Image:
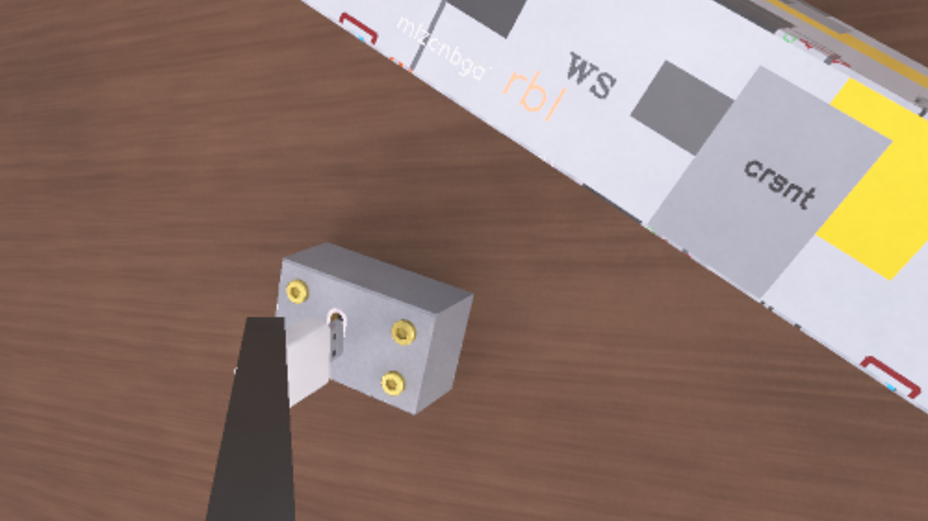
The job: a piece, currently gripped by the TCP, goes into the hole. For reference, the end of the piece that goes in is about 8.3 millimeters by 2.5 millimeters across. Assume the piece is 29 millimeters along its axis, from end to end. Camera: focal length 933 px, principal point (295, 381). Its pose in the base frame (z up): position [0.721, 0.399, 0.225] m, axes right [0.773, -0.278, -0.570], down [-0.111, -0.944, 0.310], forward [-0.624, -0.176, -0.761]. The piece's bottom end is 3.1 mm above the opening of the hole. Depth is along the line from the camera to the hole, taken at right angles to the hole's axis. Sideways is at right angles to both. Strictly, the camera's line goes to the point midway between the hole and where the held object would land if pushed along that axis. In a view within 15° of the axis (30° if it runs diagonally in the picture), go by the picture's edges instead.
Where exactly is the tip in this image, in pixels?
(338, 337)
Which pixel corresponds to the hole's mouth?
(334, 331)
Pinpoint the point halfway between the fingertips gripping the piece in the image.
(266, 374)
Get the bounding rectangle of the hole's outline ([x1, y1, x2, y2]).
[326, 312, 343, 351]
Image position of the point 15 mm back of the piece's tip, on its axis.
(293, 365)
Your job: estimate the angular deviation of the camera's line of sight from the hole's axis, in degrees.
37 degrees
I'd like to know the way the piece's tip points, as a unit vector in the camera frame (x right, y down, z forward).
[0.62, -0.39, 0.69]
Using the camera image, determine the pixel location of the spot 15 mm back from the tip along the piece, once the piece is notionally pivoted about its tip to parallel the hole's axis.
(296, 359)
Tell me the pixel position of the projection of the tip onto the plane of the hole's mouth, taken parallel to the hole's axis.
(347, 333)
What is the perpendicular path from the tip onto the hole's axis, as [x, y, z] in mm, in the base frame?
[-2.9, 0.7, 0.0]
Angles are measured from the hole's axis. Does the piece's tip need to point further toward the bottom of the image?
Yes
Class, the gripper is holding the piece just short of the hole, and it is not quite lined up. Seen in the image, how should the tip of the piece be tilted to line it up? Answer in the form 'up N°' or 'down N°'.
down 3°
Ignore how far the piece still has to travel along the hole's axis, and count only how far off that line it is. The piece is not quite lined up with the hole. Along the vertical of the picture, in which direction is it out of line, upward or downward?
Downward
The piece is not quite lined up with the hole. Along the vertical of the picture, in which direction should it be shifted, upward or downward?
Upward
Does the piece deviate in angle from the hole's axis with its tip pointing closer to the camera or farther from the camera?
closer
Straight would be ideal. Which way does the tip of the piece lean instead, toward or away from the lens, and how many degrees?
Toward the lens, 6°
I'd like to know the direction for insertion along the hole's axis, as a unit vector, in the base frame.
[0.00, 0.00, -1.00]
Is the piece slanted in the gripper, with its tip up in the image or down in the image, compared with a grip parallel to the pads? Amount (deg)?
0 degrees
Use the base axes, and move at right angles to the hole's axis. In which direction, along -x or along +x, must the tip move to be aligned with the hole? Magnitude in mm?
-x, 3 mm
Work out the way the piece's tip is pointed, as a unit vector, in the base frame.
[0.09, 0.07, -0.99]
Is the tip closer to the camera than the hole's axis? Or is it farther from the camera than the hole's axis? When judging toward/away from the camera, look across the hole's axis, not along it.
closer
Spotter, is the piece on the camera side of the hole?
Yes
